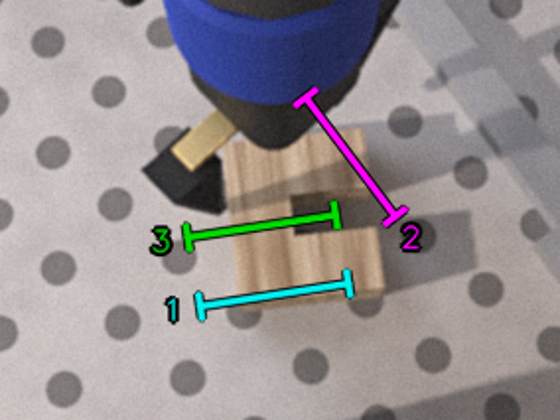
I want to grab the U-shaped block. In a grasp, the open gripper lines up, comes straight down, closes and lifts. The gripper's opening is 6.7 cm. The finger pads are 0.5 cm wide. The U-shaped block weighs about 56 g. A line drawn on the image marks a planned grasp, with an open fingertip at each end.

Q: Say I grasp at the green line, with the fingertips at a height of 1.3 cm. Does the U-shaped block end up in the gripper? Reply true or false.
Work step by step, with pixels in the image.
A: Open fingertips: (187, 237) and (335, 215)
Way in: clear.
The fingers overlap it by 1.1 cm from their tips.
Width at the pads: 2.6 cm
Once gripped, the pads press on it head-on.
Weight: about 56 g
Center of mass: (296, 221), 1.5 cm horizontally from the middle of where it's gripped
The pads can hold that.
Answer: true
